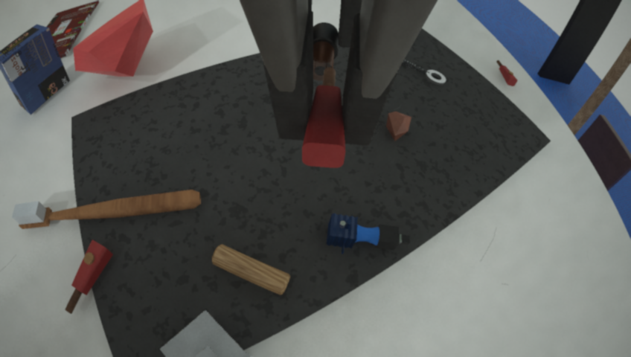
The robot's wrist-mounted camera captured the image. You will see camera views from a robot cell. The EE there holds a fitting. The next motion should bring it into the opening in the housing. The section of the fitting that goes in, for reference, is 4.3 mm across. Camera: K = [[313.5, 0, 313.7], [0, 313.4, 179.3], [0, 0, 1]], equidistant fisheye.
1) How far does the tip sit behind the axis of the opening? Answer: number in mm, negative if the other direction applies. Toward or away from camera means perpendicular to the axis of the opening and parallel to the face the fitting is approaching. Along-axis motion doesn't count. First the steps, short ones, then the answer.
Tip at (329, 71), opening at (320, 70)
Gap along the axis ≈ 2.0 mm
Pushed straight in, it lands at (329, 68)
Its miss has a component of 3.2 px toward the viewer
Scale that way ≈ 2.14 px/mm
Offset = 3.2 / 2.14 = 1.5 mm
Final answer: -1.5
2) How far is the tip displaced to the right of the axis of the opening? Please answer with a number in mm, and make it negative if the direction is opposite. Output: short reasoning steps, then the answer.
Tip at (329, 71), opening at (320, 70)
Gap along the axis ≈ 2.0 mm
Pushed straight in, it lands at (329, 68)
Its miss has a component of 9.4 px to the right
Scale that way ≈ 2.69 px/mm
Offset = 9.4 / 2.69 = 3.5 mm
Final answer: 3.5
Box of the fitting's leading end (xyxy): [323, 66, 335, 76]
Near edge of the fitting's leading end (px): (330, 66)
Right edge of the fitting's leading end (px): (335, 72)
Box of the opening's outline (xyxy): [314, 66, 326, 75]
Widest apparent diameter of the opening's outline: 12 px
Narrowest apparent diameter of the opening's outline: 10 px
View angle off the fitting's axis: 36 degrees
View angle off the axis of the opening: 36 degrees
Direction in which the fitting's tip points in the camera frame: [0.08, -0.82, 0.56]
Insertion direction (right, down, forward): [0.08, -0.82, 0.56]
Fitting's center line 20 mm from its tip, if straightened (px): (327, 107)
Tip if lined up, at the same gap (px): (319, 73)
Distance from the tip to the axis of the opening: 3.8 mm
